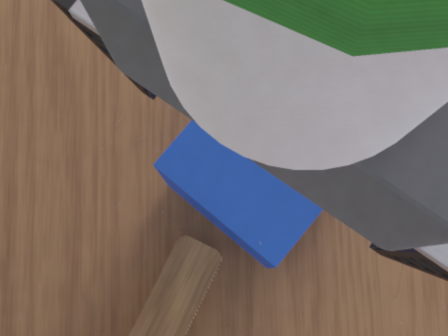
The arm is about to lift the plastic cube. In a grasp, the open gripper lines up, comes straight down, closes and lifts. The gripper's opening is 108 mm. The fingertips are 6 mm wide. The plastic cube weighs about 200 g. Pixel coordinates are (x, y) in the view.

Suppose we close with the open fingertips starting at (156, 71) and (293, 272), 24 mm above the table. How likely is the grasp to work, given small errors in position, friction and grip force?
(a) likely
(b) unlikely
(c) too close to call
a
